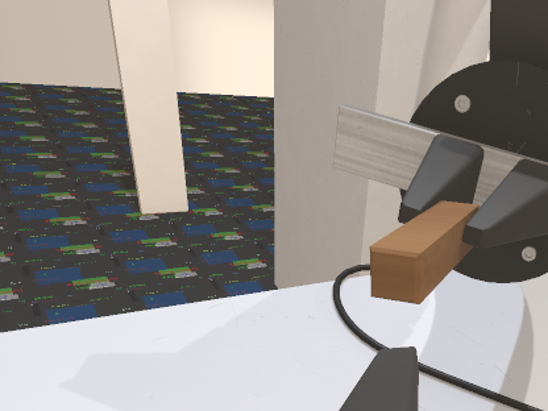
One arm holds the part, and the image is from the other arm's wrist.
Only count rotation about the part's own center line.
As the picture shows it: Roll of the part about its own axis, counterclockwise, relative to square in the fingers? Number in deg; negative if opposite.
10
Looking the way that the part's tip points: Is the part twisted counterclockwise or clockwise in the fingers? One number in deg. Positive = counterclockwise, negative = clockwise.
-10
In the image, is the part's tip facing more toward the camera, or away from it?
toward
